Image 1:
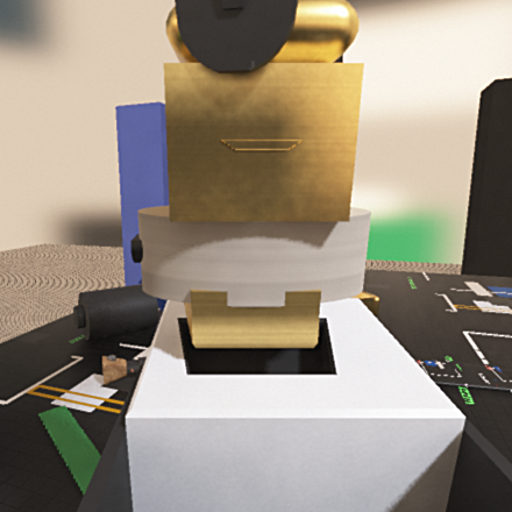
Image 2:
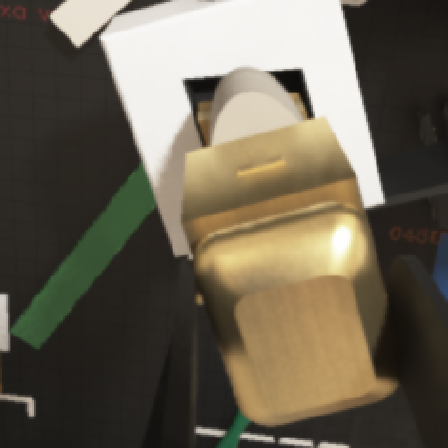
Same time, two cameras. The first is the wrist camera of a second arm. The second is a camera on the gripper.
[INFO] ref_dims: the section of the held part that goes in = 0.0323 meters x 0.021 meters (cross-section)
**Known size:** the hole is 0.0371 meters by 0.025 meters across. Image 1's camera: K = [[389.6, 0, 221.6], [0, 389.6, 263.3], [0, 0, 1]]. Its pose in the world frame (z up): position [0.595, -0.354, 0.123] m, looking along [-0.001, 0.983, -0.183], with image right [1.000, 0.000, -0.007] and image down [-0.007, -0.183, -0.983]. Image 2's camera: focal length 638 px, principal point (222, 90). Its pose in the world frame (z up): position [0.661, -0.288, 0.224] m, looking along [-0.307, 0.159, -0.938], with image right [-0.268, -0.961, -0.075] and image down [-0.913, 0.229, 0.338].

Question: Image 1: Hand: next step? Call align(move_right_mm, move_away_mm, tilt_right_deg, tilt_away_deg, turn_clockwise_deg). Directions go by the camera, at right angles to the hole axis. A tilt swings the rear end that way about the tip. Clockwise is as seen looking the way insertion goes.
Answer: align(1.3, 0.1, 0, 0, 0)
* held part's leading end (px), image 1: (251, 325)
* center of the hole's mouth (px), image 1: (256, 342)
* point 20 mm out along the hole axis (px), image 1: (258, 257)
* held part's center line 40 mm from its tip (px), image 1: (255, 139)
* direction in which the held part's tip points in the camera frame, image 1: [0.00, 0.96, 0.29]
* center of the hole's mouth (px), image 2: (261, 141)
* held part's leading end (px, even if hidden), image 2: (264, 153)
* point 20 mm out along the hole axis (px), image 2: (269, 179)
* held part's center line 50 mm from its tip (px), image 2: (293, 286)
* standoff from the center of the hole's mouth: 4.1 mm
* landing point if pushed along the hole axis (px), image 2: (262, 146)
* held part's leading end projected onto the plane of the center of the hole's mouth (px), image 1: (250, 342)
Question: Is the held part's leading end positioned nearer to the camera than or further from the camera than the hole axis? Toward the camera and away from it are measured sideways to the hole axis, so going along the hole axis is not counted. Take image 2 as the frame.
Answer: further
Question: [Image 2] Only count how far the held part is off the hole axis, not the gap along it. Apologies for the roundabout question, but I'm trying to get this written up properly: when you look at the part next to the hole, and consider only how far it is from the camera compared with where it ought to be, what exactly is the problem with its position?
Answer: It's too far from the camera
